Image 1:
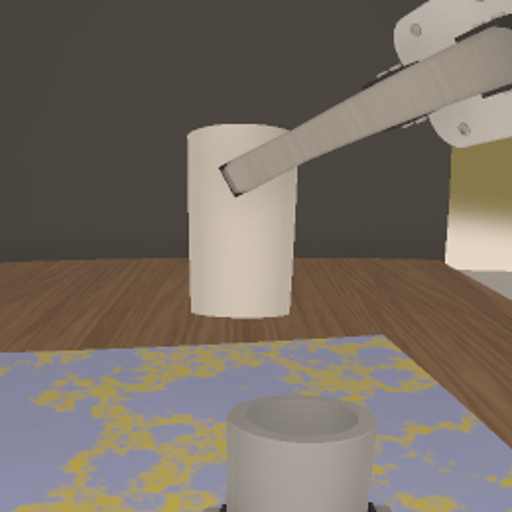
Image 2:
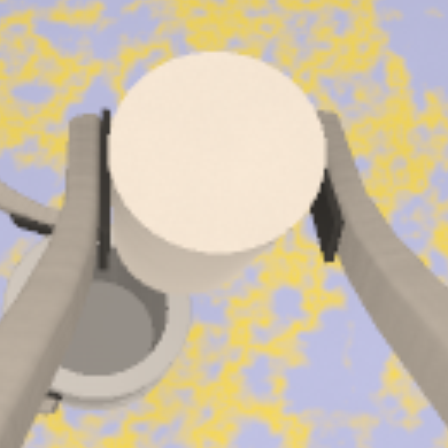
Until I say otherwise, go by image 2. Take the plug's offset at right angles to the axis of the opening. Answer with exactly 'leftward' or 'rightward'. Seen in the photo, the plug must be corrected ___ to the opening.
leftward
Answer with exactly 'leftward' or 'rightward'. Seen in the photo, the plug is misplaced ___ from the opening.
rightward
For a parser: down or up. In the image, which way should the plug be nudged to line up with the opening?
down
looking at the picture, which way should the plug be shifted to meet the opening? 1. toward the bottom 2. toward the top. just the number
1
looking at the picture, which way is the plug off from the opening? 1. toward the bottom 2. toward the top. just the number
2
